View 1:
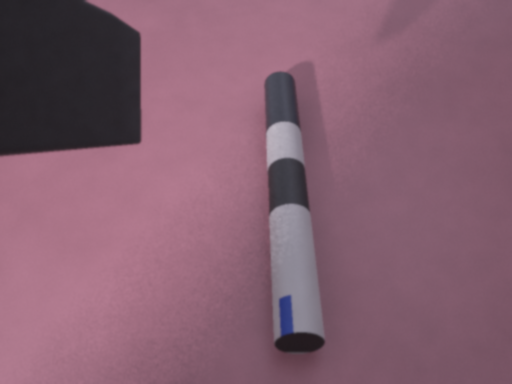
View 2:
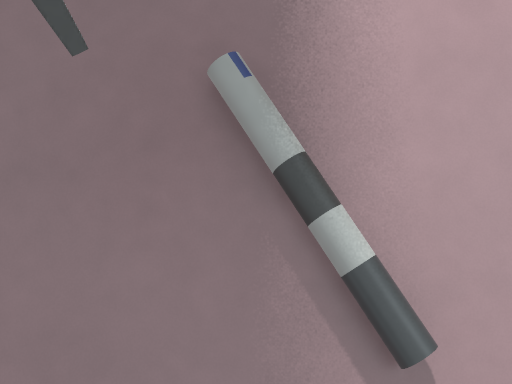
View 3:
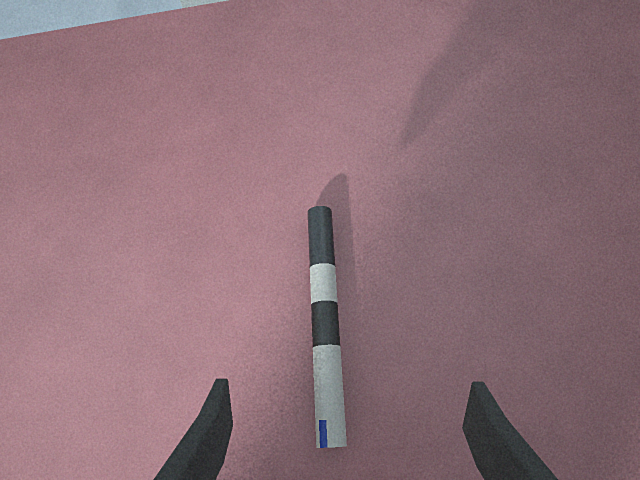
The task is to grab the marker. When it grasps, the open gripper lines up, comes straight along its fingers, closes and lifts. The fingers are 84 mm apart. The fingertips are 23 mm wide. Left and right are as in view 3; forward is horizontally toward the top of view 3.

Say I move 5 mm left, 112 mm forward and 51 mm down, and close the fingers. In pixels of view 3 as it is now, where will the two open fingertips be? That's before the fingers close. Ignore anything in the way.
(257, 202) and (401, 203)

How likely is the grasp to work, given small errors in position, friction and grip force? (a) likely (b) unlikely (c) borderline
b
